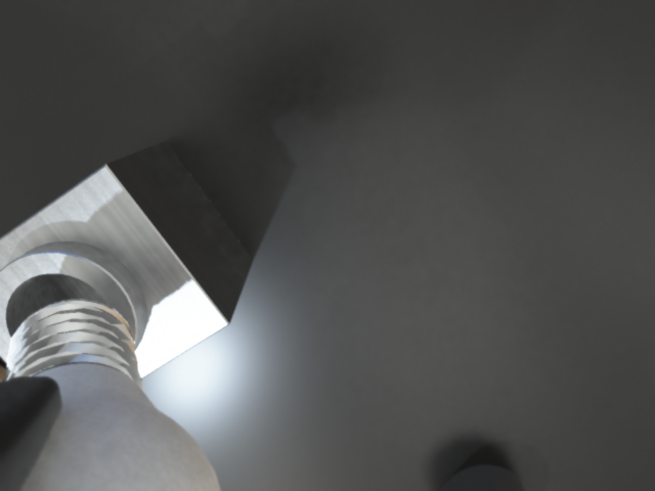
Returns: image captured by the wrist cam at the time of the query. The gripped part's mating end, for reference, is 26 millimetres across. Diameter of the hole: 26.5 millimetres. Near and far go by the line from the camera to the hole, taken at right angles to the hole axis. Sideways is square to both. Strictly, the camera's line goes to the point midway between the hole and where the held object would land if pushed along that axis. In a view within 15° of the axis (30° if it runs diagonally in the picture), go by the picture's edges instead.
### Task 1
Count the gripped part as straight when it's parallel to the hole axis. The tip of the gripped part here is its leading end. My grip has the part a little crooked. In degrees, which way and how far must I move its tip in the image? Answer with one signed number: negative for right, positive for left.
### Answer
-21.1°
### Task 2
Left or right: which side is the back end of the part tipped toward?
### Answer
Right
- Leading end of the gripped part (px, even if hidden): (74, 346)
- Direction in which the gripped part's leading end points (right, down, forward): [-0.39, -0.39, 0.83]
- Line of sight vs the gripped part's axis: 32.7 degrees
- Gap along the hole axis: 11 mm
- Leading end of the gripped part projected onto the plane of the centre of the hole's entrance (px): (94, 324)
